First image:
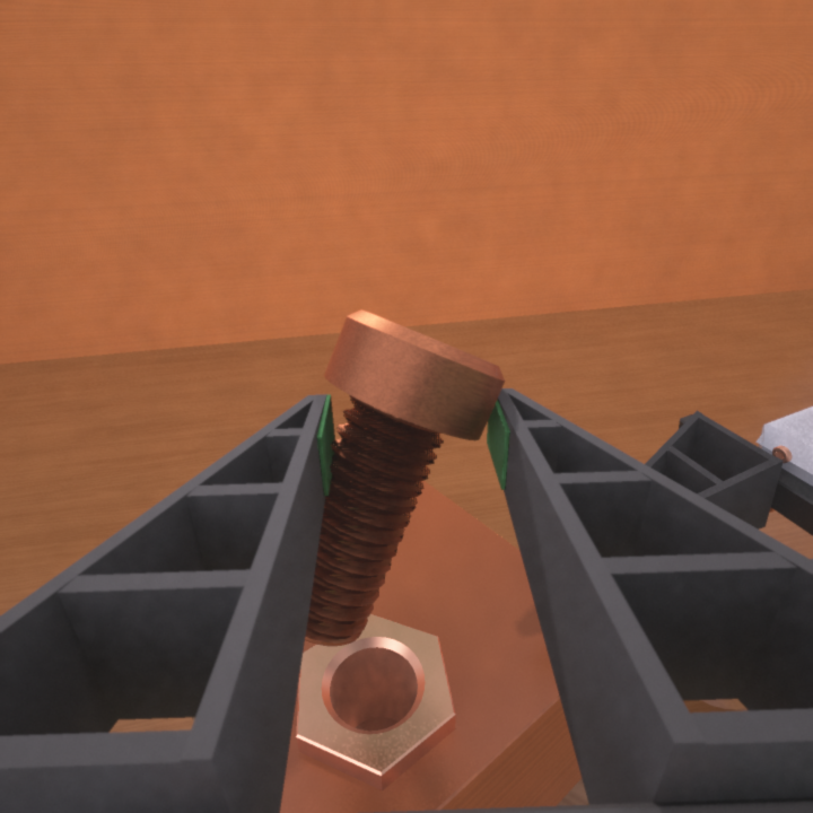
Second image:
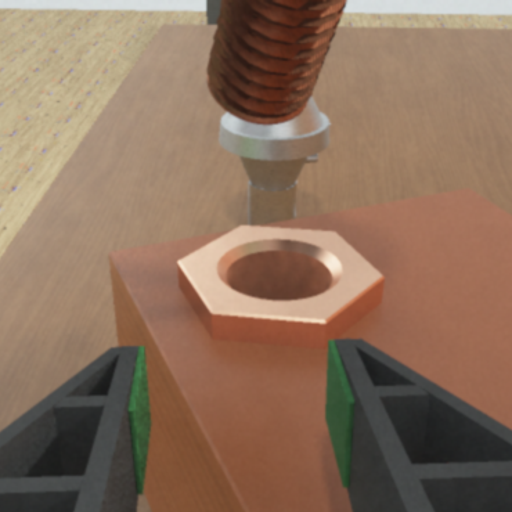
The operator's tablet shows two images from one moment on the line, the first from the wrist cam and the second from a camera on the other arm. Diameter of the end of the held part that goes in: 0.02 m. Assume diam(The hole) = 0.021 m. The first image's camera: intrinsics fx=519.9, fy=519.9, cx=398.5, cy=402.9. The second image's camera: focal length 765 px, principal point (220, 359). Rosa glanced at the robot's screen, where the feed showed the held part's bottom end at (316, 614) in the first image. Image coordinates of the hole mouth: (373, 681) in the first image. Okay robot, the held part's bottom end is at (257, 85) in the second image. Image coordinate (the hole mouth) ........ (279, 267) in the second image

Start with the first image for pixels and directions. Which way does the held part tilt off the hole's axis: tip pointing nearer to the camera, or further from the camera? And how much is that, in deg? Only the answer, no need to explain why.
15° nearer
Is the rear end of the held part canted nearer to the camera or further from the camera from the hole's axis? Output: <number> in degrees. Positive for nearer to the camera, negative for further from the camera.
-15
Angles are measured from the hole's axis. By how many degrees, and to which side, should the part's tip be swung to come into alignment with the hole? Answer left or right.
27 degrees, right
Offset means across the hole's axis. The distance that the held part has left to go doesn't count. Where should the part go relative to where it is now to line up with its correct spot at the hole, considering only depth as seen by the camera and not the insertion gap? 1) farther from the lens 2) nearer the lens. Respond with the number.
1
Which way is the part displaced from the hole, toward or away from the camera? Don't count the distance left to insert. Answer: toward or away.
toward
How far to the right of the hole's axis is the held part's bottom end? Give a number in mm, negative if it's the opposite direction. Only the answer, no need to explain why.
-10.4
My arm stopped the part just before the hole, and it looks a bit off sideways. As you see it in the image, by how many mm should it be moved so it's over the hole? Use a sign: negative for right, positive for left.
-10.4 mm
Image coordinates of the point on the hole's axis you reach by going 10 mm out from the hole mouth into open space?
(371, 653)
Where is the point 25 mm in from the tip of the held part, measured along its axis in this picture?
(363, 501)
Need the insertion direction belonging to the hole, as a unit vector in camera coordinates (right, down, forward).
[0.03, 0.88, 0.47]
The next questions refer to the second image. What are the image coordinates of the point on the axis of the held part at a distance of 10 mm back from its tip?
(270, 42)
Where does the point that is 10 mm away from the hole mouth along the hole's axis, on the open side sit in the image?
(281, 221)
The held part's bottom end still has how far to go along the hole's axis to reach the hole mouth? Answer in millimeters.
31.8 mm
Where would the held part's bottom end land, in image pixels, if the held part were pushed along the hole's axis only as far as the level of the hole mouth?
(254, 242)
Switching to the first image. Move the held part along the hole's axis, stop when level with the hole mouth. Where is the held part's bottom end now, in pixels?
(331, 712)
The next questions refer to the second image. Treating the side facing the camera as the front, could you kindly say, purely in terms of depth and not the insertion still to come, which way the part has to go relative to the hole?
Toward the front
